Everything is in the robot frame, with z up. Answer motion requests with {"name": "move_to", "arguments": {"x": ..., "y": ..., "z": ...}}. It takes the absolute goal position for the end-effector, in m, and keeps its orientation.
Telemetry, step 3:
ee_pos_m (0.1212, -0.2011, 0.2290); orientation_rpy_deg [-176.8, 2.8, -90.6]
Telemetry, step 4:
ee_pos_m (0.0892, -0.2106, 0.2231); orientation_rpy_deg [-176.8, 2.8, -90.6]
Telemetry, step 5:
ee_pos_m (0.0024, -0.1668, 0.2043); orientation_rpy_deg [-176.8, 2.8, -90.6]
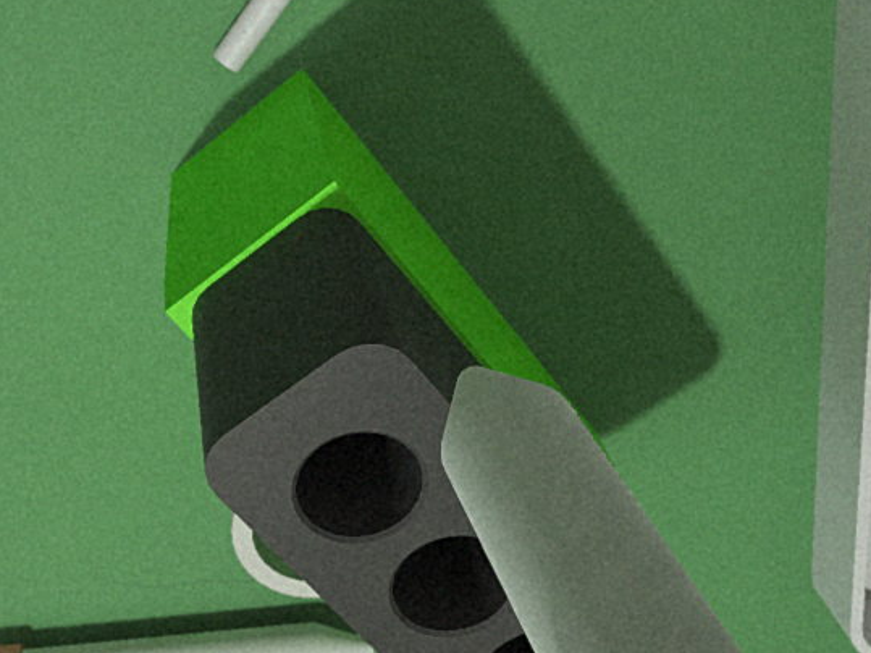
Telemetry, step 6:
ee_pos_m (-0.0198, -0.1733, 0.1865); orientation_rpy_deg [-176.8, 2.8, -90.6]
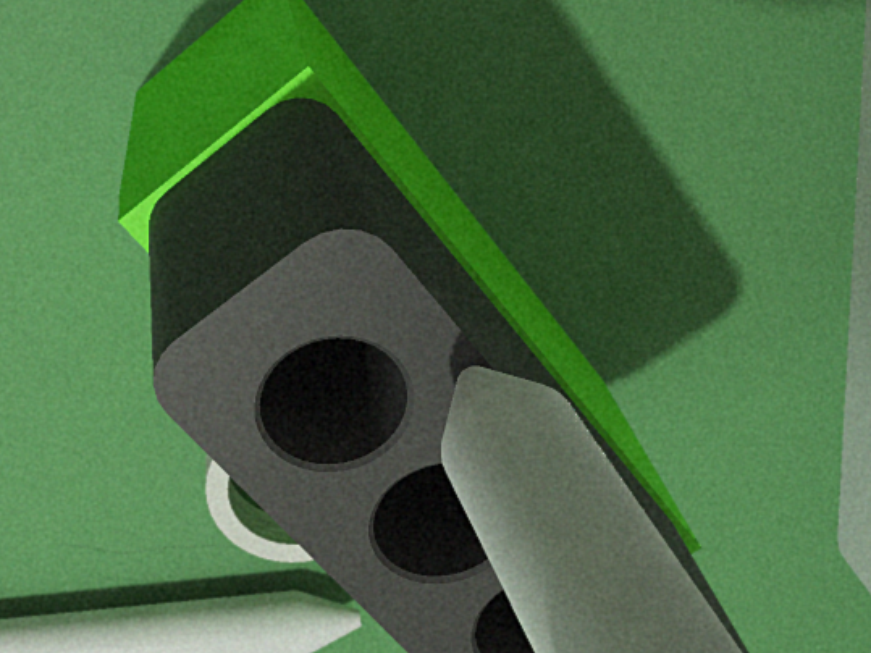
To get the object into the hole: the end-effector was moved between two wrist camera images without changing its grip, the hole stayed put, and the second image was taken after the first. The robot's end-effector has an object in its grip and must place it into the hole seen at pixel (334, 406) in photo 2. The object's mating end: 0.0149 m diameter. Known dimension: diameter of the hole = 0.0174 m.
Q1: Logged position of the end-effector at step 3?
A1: (0.1212, -0.2011, 0.2290)
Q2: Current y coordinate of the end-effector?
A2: -0.1733 m
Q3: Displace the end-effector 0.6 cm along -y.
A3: {"name": "move_to", "arguments": {"x": -0.0198, "y": -0.1793, "z": 0.1865}}
